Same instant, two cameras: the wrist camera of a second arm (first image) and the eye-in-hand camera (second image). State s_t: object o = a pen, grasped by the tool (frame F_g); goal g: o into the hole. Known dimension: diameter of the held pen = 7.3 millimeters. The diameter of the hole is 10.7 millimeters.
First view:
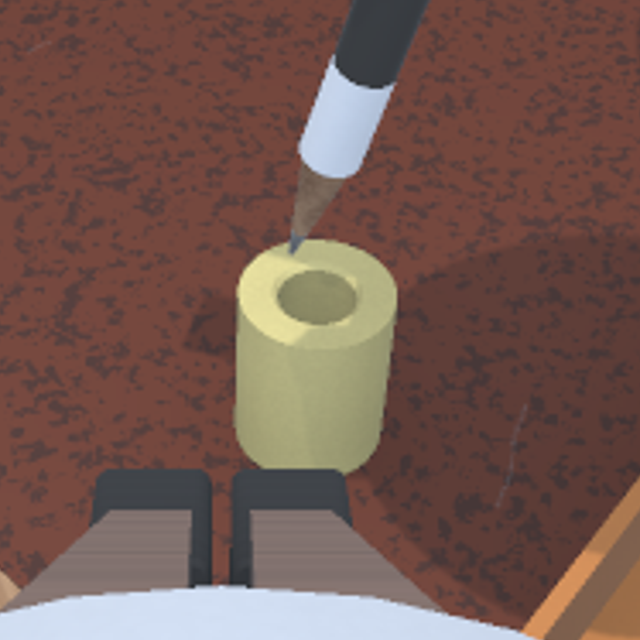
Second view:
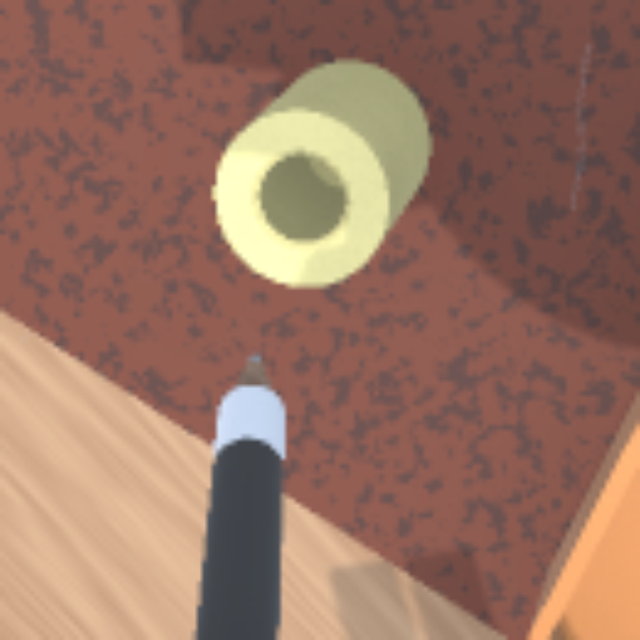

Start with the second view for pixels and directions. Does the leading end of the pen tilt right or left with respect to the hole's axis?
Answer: Left
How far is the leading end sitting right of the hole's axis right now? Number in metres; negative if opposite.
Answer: -0.0006
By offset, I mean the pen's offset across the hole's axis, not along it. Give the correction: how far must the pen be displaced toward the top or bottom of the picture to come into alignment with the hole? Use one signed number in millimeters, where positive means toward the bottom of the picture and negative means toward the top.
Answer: -13.1 mm
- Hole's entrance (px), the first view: [317, 292]
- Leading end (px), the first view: [291, 252]
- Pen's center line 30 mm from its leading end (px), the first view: [365, 65]
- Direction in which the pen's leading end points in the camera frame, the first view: [-0.23, 0.55, 0.80]
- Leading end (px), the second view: [255, 356]
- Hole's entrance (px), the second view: [300, 200]
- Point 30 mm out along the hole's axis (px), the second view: [232, 280]
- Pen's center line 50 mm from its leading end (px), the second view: [241, 564]
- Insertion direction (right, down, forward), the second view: [0.28, -0.49, 0.82]
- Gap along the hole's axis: 0.0181 m
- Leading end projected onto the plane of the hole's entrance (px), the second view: [294, 304]
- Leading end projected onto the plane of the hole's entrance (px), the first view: [285, 357]
